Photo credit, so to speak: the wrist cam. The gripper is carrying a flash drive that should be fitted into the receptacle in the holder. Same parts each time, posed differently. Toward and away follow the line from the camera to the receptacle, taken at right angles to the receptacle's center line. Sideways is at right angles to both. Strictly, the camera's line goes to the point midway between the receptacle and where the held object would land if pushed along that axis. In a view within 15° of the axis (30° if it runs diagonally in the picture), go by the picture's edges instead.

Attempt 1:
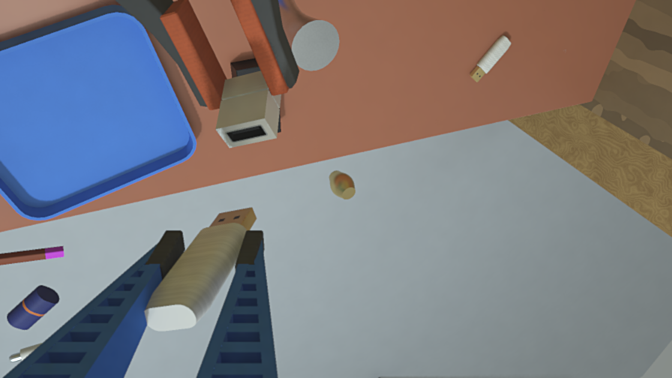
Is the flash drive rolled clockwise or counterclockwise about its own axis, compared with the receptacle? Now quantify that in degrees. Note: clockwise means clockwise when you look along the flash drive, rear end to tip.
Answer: Counterclockwise, 1°
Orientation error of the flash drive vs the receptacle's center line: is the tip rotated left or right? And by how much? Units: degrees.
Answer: Right, 15°
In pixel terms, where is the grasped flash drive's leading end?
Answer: (238, 215)
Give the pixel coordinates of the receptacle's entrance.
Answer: (246, 133)
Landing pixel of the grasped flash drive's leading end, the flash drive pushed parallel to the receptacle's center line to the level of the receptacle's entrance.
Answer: (246, 158)

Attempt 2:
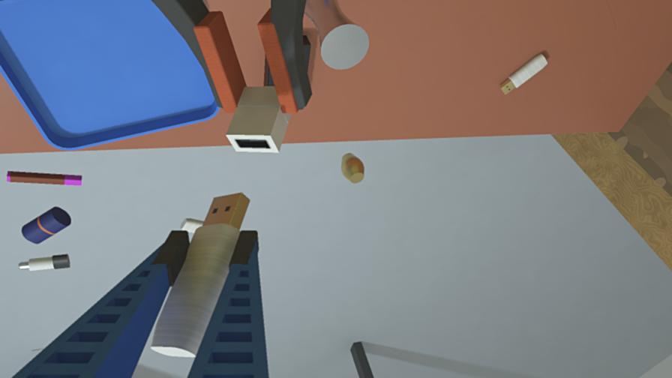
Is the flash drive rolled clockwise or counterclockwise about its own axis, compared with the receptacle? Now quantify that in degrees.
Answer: Counterclockwise, 19°
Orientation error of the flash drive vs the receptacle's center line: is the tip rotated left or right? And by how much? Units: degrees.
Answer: Right, 1°
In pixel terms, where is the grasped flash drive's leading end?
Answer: (232, 198)
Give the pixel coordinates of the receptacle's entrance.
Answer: (252, 143)
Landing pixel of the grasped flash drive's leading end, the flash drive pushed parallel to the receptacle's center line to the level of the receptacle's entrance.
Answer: (257, 125)

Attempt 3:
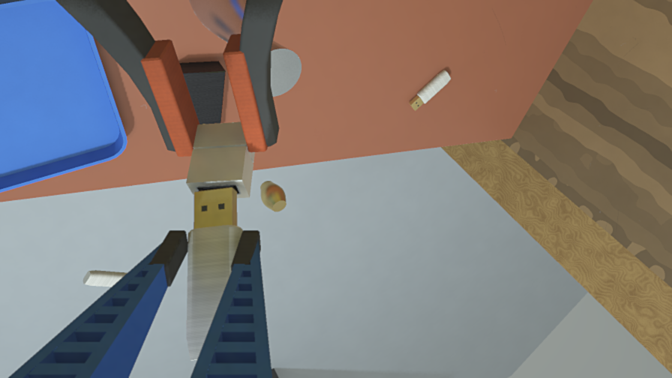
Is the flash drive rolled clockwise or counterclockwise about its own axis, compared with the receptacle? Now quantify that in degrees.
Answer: Counterclockwise, 3°
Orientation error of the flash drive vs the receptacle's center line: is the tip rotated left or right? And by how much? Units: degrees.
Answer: Left, 8°
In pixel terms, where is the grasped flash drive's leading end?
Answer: (215, 191)
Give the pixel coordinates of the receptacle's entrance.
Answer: (218, 190)
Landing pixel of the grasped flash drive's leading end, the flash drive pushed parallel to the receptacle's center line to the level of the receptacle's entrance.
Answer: (216, 186)

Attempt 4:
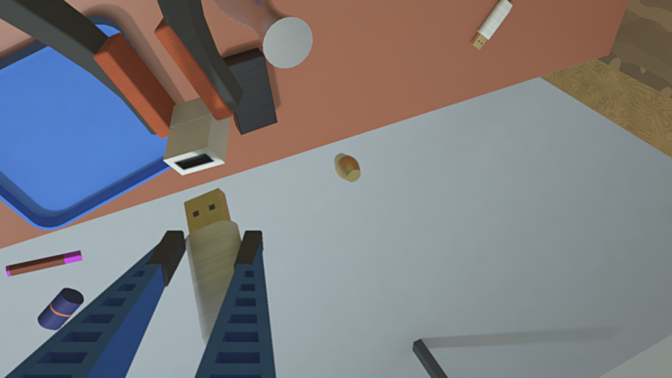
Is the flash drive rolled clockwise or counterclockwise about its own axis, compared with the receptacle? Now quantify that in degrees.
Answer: Clockwise, 8°
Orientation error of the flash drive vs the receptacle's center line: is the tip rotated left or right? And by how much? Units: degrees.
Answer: Left, 16°
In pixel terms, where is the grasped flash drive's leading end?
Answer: (204, 197)
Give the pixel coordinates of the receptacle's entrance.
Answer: (194, 161)
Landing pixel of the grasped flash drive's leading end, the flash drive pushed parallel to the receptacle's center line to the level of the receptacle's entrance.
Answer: (209, 156)

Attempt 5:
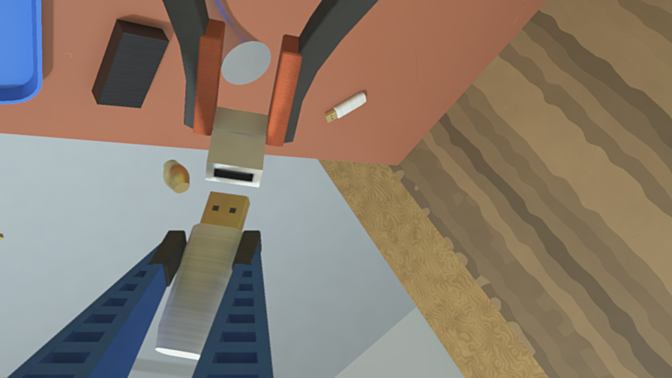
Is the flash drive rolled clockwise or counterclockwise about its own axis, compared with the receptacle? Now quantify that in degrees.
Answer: Counterclockwise, 14°
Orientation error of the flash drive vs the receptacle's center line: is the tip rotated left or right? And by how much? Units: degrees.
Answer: Right, 8°
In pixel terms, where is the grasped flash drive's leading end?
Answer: (230, 196)
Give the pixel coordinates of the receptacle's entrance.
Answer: (233, 175)
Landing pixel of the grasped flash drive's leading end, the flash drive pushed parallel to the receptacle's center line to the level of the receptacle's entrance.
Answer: (233, 175)

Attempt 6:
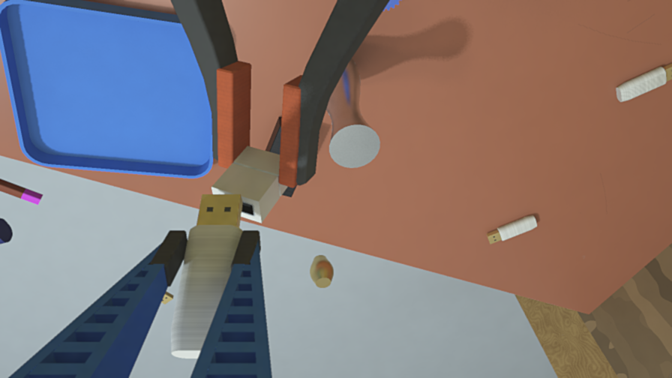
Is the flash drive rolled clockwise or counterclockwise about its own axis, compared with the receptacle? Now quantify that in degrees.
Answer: Clockwise, 2°
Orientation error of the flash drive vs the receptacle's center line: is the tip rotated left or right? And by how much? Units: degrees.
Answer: Left, 26°
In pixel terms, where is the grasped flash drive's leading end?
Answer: (222, 197)
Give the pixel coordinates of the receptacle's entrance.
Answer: (236, 205)
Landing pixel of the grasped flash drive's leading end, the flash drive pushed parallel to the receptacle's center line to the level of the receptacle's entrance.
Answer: (229, 189)

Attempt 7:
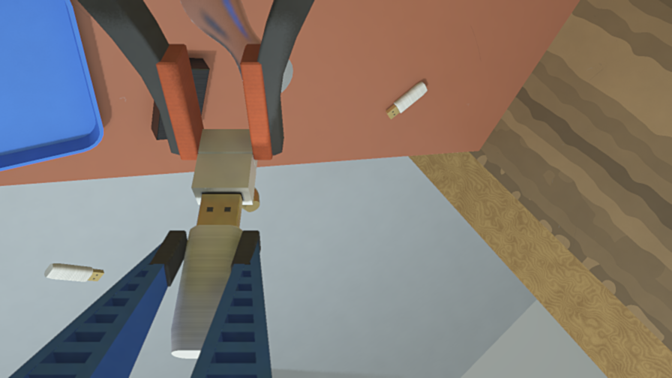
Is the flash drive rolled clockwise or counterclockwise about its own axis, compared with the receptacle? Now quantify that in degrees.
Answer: 0°
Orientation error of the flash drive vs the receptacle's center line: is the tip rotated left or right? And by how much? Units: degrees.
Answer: 0°
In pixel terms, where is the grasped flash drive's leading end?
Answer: (222, 197)
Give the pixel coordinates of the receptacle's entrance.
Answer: (222, 196)
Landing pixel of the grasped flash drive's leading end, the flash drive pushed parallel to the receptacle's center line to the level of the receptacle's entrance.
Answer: (222, 196)

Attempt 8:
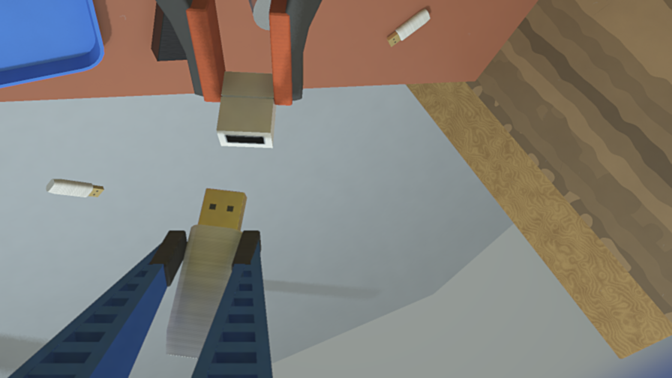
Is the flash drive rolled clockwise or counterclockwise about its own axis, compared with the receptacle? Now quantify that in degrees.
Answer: Counterclockwise, 3°
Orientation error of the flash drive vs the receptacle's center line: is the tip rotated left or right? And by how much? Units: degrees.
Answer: Right, 5°
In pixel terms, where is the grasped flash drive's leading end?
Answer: (226, 192)
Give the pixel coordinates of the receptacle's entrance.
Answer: (245, 139)
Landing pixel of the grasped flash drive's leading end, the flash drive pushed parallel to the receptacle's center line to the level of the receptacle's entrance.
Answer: (234, 133)
